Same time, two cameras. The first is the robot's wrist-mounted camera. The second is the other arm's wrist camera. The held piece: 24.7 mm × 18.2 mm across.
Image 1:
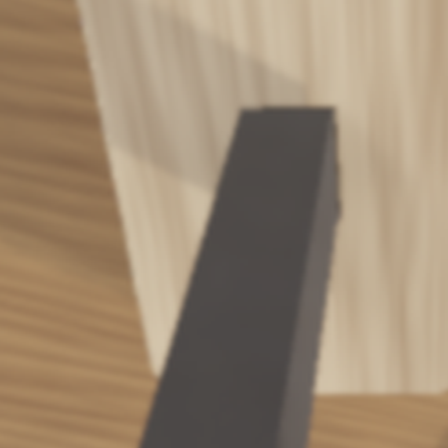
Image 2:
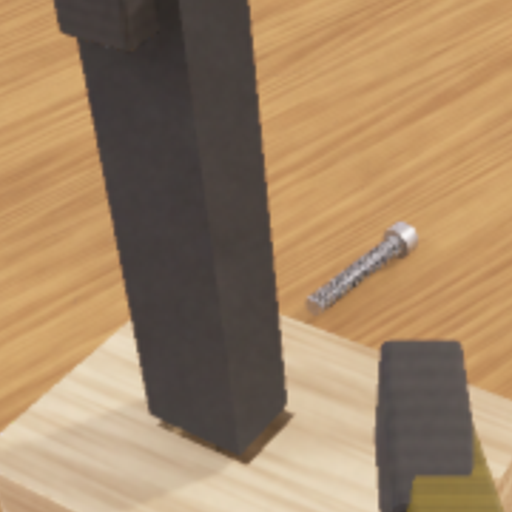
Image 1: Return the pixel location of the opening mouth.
(295, 165)
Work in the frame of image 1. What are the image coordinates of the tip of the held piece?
(291, 166)
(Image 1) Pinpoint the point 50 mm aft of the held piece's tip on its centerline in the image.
(261, 308)
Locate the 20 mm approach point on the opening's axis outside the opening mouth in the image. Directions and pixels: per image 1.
(287, 213)
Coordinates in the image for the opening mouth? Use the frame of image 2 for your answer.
(225, 420)
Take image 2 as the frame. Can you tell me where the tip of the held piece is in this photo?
(218, 409)
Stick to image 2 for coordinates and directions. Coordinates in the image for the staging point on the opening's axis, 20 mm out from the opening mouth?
(216, 351)
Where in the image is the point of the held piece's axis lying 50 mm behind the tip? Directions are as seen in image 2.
(192, 226)
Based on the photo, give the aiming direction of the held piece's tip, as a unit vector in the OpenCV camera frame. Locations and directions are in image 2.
[0.08, 0.73, 0.68]
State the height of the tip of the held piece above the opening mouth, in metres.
0.003 m
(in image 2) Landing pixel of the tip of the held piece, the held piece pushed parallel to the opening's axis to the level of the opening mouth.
(219, 419)
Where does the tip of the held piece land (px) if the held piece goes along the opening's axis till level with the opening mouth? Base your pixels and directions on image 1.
(292, 159)
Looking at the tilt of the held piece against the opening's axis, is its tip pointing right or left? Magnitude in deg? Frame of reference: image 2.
0°
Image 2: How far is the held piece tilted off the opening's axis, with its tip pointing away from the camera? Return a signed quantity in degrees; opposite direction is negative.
2
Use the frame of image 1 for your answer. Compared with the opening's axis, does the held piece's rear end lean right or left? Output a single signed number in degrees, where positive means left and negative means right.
1
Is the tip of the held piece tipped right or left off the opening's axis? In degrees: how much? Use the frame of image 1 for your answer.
Right, 1°
